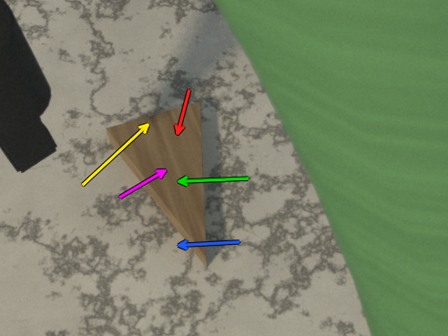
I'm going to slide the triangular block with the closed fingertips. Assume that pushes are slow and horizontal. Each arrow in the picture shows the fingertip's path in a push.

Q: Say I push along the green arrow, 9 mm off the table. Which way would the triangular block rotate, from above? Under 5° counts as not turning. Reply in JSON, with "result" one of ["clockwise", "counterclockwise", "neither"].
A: {"result": "clockwise"}
